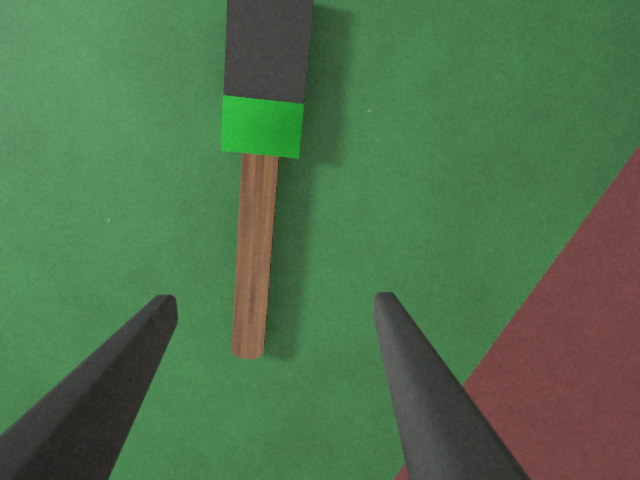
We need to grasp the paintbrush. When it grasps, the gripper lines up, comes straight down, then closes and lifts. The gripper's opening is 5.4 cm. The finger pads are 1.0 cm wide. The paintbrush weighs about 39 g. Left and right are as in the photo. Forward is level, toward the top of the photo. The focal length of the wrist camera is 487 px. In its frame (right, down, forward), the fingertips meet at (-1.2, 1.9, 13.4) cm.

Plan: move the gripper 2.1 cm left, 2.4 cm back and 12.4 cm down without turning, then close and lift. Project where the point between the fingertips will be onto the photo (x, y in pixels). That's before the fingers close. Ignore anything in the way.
(253, 240)

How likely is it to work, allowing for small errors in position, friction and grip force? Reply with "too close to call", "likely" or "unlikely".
likely

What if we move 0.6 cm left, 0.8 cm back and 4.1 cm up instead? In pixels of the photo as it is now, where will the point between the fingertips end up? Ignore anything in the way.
(232, 437)

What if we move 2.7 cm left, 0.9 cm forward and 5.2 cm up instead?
(93, 408)

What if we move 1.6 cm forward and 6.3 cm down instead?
(285, 195)

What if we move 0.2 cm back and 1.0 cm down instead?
(278, 298)

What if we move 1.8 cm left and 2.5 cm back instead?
(217, 384)

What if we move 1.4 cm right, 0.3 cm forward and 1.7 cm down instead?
(326, 273)

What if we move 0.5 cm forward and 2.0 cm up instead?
(269, 327)
